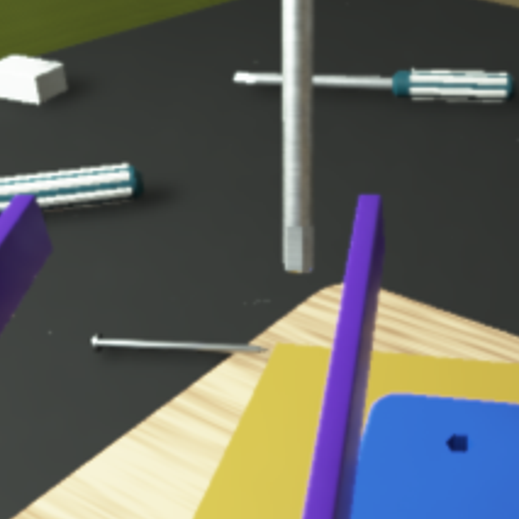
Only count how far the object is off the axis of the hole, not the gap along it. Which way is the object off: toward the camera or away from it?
Away from the camera, 6.5 mm.
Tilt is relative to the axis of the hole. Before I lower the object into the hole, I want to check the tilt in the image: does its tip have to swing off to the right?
Yes
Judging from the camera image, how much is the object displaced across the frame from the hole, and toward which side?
35.8 mm toward the left
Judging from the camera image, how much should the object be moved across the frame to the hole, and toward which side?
35.8 mm toward the right
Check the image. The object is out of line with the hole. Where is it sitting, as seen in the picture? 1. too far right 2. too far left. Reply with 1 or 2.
2
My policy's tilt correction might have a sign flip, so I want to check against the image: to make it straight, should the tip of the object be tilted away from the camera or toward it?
The tip should be tilted away from the camera.
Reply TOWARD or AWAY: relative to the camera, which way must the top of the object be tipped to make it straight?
TOWARD
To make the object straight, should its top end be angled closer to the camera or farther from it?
It should be angled closer to the camera.
